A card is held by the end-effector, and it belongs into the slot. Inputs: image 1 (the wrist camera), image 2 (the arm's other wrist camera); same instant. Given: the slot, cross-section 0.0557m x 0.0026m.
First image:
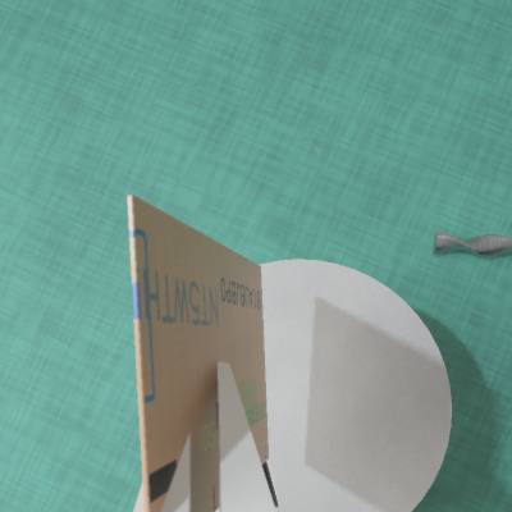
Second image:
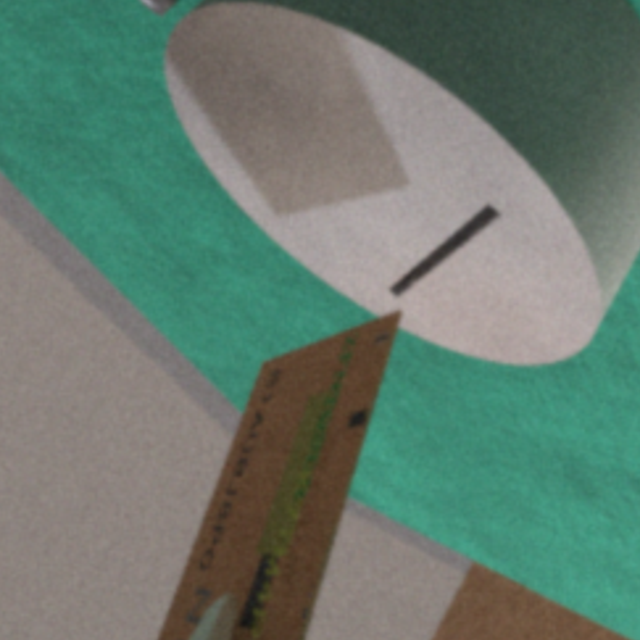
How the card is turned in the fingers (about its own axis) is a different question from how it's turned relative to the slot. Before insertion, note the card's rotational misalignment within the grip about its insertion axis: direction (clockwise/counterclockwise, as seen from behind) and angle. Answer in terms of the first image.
Counterclockwise, 3°
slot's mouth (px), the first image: (251, 420)

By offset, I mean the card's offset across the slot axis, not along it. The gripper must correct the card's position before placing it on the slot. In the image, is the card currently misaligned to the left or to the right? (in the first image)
To the right

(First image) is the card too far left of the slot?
no

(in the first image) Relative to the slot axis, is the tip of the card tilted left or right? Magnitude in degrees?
right, 14°

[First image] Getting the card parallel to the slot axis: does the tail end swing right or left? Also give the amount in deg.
right, 14°
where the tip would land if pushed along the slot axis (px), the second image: (384, 256)
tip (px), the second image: (324, 339)
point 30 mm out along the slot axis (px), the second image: (344, 389)
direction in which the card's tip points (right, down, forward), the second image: [0.25, -0.82, 0.51]
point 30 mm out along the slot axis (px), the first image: (253, 417)
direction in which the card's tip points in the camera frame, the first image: [0.30, -0.07, 0.95]
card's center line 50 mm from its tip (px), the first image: (212, 373)
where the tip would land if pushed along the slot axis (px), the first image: (261, 371)

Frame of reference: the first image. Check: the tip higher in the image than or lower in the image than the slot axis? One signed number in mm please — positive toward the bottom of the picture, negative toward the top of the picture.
-16
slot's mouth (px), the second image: (435, 257)
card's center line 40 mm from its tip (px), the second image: (248, 557)

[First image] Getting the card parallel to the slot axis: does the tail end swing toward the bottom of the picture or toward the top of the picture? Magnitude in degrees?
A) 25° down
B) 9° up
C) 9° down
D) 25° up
B
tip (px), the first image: (263, 363)
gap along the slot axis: 21 mm

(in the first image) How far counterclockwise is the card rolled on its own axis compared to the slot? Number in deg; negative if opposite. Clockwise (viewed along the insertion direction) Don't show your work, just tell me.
-14
